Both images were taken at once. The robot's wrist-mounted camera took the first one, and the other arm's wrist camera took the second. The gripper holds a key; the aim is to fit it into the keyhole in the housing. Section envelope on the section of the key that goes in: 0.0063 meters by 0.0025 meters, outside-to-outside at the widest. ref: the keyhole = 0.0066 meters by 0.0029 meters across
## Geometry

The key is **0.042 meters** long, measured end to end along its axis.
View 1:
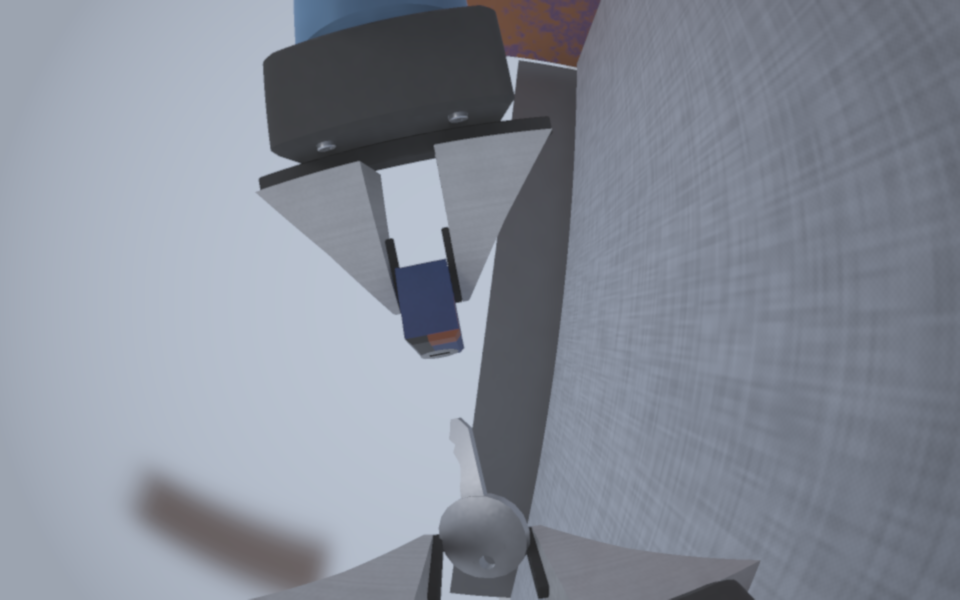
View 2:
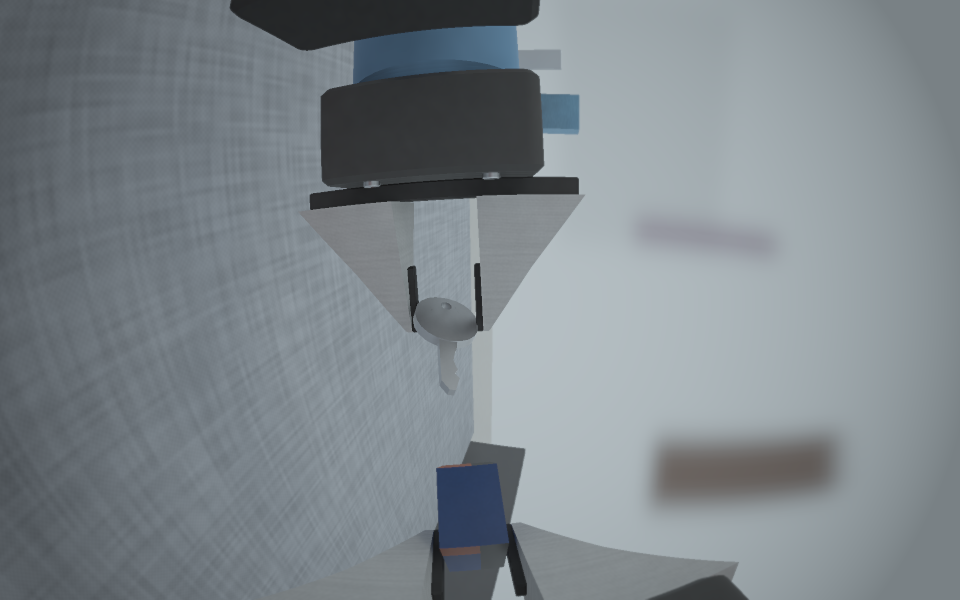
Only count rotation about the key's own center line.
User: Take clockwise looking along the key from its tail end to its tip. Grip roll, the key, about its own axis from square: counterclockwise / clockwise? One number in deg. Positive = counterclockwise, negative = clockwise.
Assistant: +22
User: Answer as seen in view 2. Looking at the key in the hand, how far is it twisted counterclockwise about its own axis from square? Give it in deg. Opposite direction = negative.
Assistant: -22
